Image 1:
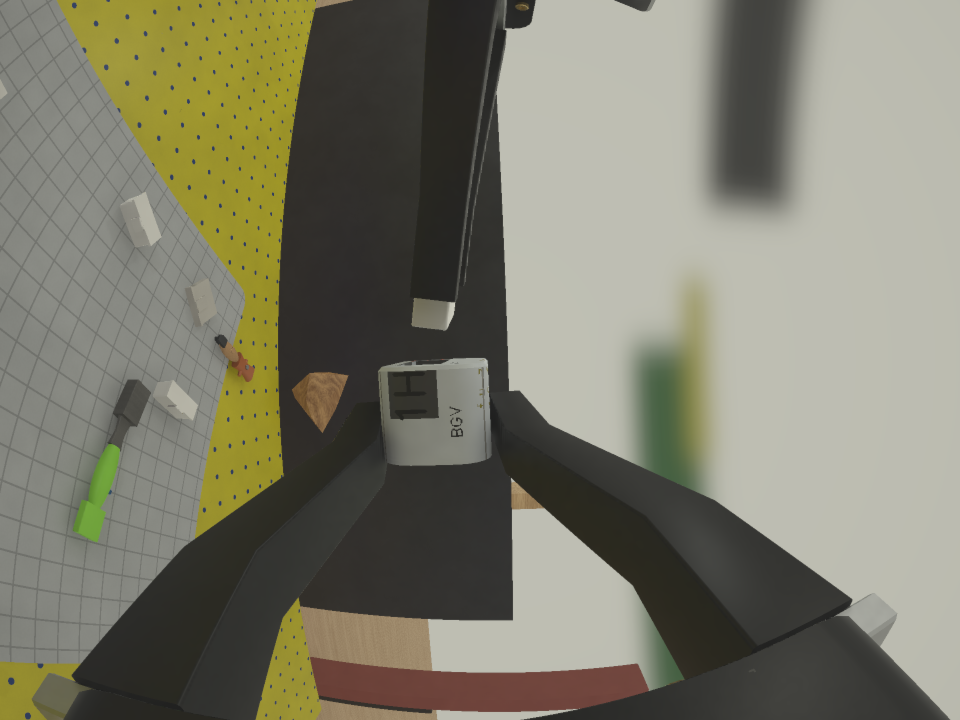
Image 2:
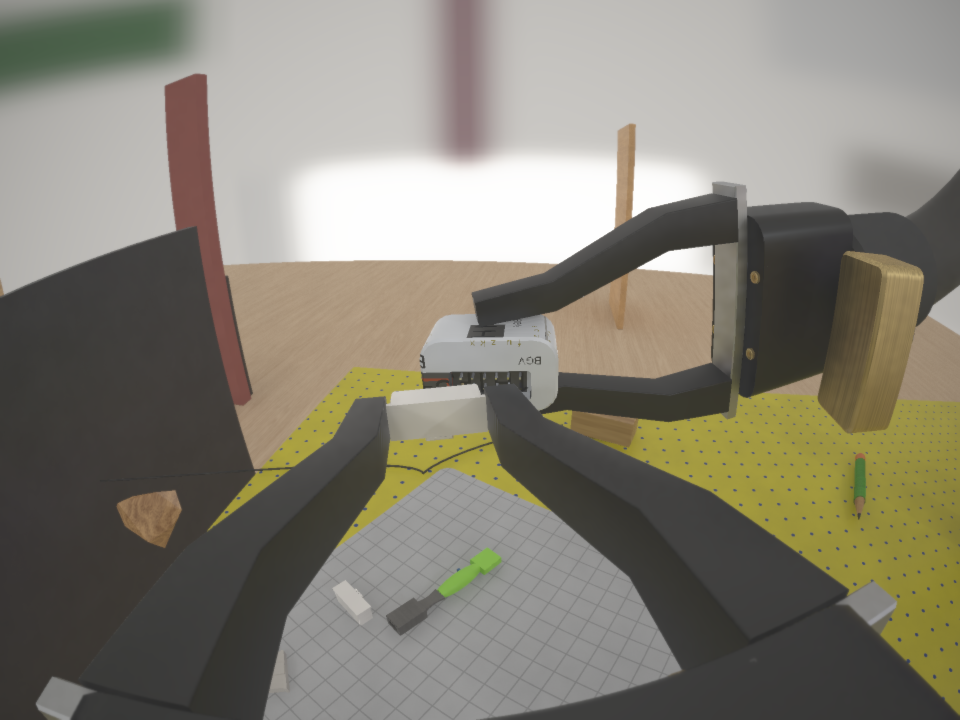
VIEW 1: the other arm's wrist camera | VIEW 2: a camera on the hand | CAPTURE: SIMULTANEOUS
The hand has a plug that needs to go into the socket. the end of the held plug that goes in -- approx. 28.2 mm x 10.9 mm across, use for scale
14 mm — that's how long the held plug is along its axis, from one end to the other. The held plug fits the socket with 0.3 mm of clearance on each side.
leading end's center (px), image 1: [434, 319]
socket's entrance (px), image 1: [426, 362]
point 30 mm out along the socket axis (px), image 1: [422, 261]
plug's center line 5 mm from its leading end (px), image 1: [435, 305]
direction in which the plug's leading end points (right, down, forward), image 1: [-0.12, 0.95, 0.27]
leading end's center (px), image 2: [435, 403]
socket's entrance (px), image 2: [489, 386]
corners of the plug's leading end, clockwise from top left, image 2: [391, 391], [477, 383], [479, 414], [395, 422]
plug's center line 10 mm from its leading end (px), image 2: [437, 414]
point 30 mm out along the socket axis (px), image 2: [481, 435]
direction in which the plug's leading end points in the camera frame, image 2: [-0.13, -0.25, 0.96]
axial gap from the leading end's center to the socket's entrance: 13.3 mm
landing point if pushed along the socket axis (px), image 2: [442, 383]
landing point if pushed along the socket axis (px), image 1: [436, 360]

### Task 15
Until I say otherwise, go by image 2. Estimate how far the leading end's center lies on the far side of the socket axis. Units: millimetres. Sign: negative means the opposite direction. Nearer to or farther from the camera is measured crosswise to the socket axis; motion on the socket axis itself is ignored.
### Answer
4.1

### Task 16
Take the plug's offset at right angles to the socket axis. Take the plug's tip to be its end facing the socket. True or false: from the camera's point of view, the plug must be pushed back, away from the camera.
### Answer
False

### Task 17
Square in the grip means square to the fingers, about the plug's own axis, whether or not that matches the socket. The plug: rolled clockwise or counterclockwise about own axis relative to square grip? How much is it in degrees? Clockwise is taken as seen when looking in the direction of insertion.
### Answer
0°

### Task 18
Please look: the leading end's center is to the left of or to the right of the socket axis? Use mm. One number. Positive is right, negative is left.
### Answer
-16.1

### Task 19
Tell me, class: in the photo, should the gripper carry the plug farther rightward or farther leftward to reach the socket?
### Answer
It should carry it farther rightward.

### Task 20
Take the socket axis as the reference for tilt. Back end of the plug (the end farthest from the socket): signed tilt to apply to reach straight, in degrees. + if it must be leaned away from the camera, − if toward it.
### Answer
14°

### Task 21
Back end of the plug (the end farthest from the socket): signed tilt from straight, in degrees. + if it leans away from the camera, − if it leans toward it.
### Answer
-14°

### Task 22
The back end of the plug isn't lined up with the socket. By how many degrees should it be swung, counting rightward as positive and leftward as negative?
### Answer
-10°

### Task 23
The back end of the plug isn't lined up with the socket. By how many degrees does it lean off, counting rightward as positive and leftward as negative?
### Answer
+10°
